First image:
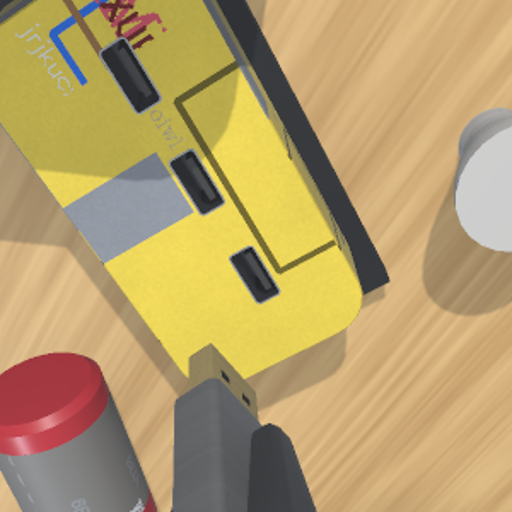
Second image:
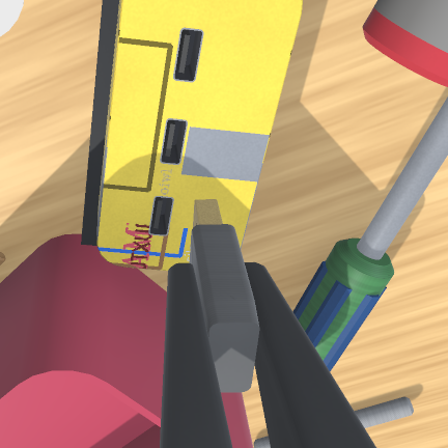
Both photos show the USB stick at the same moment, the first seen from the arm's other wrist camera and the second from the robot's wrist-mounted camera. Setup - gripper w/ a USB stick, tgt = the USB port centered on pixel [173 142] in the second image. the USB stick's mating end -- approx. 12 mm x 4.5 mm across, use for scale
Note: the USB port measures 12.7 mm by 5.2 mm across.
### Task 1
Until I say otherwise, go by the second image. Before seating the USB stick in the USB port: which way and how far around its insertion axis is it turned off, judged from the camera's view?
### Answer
counterclockwise 7°
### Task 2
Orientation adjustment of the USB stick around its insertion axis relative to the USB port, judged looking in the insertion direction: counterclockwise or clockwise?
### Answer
clockwise
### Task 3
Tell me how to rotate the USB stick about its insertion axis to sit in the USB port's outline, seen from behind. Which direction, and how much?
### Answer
Clockwise, 7 degrees
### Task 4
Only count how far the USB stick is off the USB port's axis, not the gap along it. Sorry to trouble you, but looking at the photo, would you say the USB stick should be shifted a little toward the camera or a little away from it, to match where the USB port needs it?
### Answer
away
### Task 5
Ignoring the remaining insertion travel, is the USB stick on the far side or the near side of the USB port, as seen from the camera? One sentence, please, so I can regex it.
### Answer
It is on the near side.
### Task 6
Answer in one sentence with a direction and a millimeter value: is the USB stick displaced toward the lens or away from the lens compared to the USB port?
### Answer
It is displaced 8 mm toward the lens.
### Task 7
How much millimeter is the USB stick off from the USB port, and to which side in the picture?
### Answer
3 mm to the right
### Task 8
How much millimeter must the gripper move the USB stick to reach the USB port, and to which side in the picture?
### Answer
3 mm to the left
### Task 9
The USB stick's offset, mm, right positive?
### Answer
3 mm
